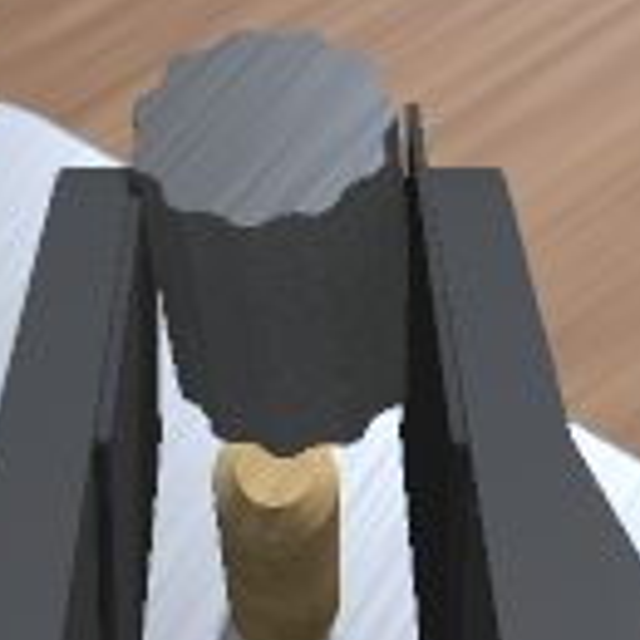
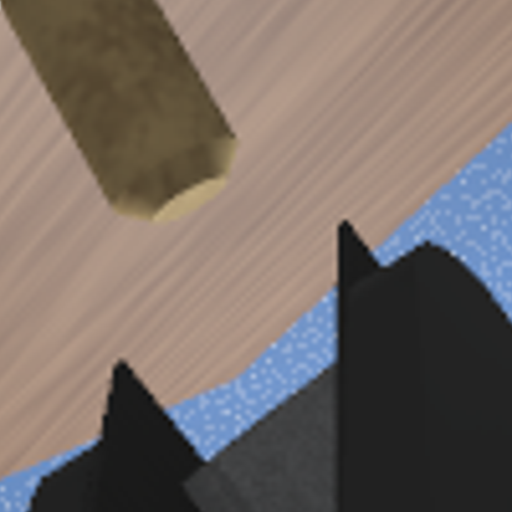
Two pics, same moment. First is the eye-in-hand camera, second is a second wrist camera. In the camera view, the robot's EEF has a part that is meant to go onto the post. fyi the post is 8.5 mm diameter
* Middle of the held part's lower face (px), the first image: [296, 353]
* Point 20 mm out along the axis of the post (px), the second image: [359, 500]
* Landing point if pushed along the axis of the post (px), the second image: [179, 218]
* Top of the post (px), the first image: [274, 469]
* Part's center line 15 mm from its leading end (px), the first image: [272, 190]
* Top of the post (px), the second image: [189, 200]
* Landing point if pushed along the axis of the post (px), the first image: [300, 439]

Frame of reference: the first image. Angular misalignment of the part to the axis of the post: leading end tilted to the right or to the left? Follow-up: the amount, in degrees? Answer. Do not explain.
3° right

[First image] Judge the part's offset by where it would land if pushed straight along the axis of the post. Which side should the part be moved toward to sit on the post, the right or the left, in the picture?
left

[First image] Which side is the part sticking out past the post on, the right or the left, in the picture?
right

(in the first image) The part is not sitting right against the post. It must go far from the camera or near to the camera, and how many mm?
Near to the camera, by 2.0 mm.
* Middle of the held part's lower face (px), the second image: [284, 404]
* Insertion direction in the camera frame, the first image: [0.04, 0.63, 0.77]

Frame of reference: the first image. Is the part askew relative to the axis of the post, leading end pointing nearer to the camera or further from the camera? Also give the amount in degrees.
12° nearer

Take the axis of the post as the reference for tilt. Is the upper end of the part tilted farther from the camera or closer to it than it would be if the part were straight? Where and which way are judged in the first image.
farther

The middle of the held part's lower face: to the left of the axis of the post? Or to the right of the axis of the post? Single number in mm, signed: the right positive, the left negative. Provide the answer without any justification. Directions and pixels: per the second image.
-1.0

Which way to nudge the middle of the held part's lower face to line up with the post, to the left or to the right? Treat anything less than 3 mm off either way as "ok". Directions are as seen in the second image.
ok
